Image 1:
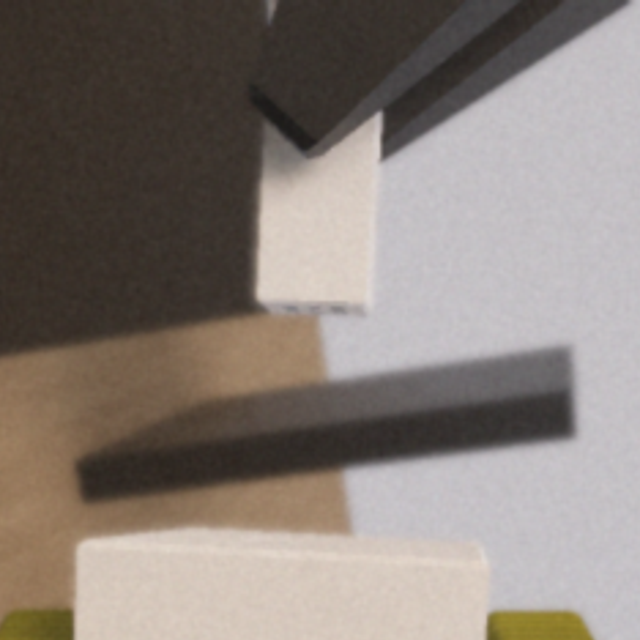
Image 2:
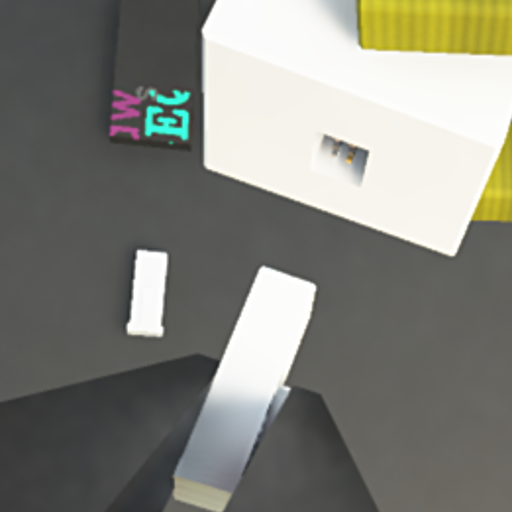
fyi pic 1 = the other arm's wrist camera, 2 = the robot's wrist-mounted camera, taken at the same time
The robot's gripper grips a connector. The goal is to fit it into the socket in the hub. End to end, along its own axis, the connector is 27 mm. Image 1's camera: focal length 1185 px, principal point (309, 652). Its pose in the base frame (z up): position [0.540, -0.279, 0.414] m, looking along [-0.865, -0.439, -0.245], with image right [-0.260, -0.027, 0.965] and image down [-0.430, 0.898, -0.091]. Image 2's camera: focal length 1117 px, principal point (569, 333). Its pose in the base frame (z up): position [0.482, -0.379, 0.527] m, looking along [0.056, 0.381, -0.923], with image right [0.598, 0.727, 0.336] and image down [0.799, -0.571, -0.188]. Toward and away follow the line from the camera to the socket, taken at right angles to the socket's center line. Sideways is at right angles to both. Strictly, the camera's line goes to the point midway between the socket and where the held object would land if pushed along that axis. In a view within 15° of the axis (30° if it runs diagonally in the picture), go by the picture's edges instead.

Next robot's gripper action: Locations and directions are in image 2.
It's lined up and straight, so slide it straight in.
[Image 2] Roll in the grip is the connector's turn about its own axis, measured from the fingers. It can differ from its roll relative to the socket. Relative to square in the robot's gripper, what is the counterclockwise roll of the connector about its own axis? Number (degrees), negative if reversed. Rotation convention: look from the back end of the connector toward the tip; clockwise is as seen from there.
0
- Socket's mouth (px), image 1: (305, 540)
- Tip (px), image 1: (315, 310)
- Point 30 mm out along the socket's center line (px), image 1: (321, 182)
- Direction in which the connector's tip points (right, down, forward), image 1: [-0.05, 0.99, 0.14]
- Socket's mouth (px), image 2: (339, 160)
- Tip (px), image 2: (287, 290)
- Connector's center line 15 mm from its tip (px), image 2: (242, 402)
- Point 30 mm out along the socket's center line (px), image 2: (256, 366)
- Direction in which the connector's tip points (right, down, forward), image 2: [0.23, -0.87, 0.44]
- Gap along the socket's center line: 19.6 mm
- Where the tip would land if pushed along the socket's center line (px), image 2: (339, 160)
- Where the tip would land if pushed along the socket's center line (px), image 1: (305, 540)
